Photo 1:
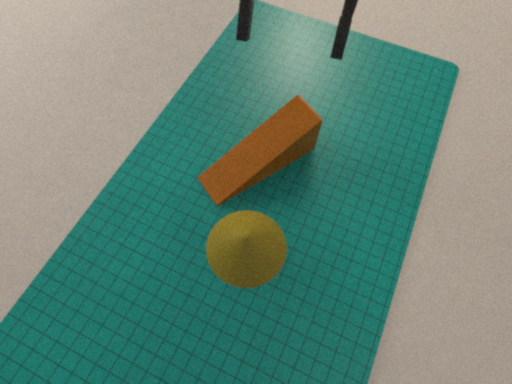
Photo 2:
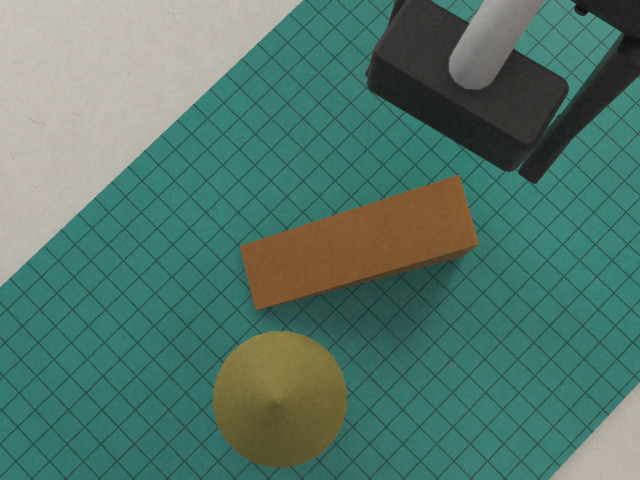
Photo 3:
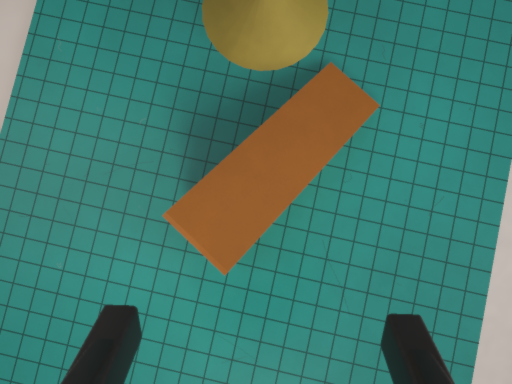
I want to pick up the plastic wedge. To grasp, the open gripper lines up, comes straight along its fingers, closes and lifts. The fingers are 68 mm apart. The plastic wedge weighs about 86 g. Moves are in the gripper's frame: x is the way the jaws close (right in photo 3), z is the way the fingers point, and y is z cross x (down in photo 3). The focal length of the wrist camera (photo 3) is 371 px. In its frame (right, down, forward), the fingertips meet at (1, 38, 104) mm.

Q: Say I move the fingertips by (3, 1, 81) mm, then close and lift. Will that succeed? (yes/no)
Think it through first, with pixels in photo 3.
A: Open fingertips: (199, 196) and (342, 200)
Their height above the table: 17 mm
Way in: a finger hits the plastic wedge at (184, 236).
Answer: no
